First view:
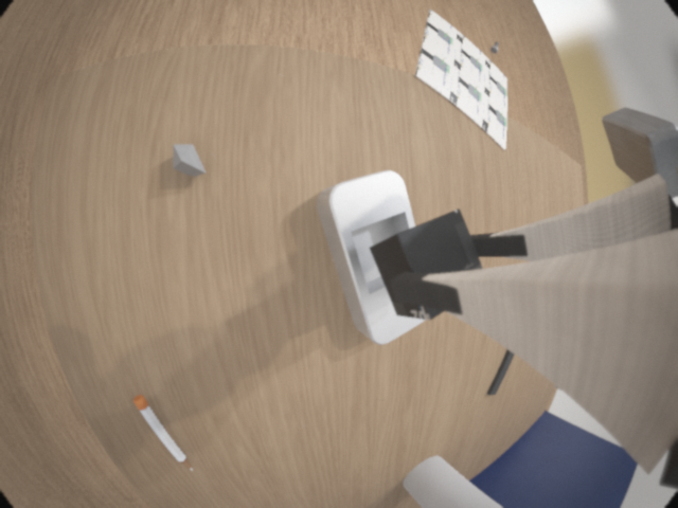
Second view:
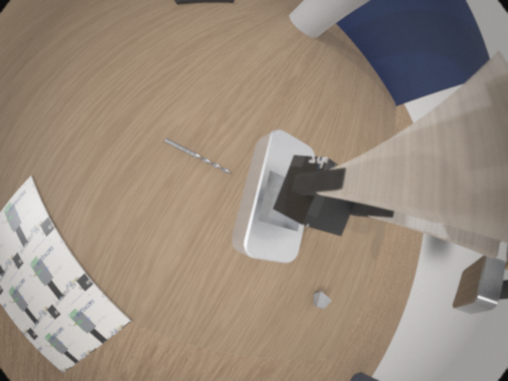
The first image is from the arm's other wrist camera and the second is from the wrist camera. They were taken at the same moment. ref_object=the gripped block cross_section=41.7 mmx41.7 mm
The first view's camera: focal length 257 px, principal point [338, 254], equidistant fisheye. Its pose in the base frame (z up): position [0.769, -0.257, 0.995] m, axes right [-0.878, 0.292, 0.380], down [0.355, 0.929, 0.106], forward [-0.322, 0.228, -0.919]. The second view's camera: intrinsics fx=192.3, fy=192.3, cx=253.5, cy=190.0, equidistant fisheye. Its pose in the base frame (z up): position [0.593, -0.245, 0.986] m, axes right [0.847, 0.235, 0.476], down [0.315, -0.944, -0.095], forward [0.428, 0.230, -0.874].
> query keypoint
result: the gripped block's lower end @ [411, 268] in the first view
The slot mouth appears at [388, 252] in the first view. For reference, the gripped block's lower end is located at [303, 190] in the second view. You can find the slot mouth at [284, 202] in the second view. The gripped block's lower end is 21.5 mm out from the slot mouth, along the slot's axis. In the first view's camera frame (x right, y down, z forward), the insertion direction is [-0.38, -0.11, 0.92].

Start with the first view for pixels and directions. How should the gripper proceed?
Tilt the gripped block's rear end 13.0° down in the image and 10.9° away from the camera, pivoting on its leading end. Move the gripped block 7 mm up in the image and 5 mm toward the camera. Then slide it straight in.
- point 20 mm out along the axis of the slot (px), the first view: [406, 255]
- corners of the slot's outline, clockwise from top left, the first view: [350, 231], [405, 211], [418, 269], [369, 294]
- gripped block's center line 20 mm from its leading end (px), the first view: [430, 264]
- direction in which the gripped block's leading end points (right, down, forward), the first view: [-0.24, 0.15, 0.96]
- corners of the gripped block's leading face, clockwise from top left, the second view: [293, 155], [327, 175], [310, 220], [272, 208]
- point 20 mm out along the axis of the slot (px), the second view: [300, 201]
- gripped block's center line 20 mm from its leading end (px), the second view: [321, 196]
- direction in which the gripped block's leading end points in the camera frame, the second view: [-0.42, -0.19, 0.89]
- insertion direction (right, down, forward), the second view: [-0.48, 0.09, 0.87]
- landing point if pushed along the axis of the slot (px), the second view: [286, 193]
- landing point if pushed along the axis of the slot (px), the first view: [391, 263]
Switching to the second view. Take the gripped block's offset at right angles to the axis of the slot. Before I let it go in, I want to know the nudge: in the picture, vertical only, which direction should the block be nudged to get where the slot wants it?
Down
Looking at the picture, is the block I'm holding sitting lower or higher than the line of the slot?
higher
